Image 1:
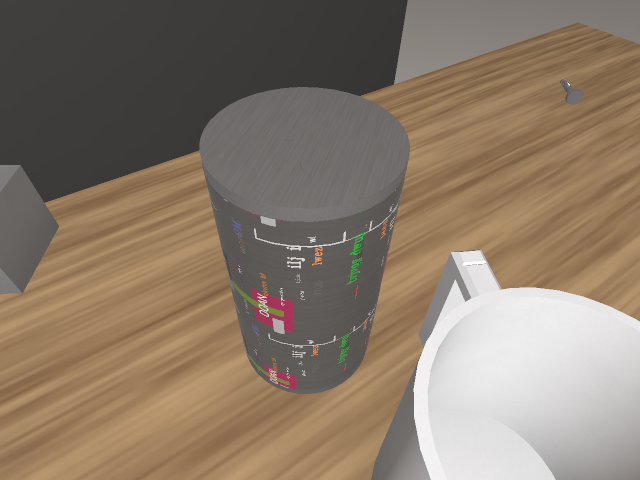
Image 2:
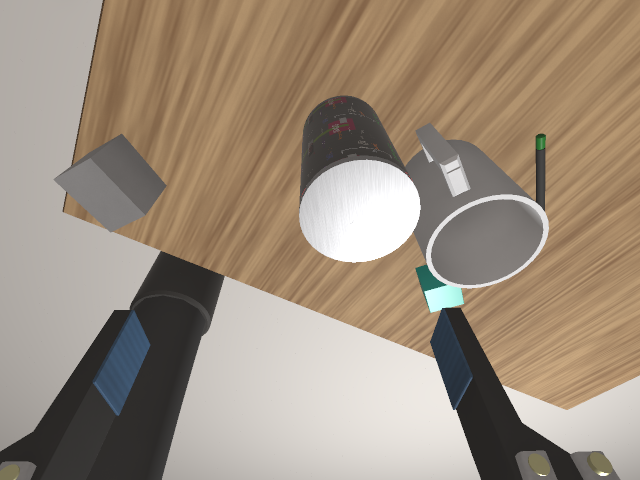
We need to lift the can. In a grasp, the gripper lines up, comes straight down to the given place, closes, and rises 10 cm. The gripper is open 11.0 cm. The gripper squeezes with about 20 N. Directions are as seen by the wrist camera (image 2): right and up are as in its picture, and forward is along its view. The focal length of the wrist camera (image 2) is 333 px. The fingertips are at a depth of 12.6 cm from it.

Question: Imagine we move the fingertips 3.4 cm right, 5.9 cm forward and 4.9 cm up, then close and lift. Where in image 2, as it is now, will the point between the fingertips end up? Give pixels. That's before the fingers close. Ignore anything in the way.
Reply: (361, 210)

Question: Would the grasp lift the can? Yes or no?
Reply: Yes

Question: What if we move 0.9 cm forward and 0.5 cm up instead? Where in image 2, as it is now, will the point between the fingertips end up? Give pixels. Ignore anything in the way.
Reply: (293, 309)

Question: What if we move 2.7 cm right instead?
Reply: (363, 326)
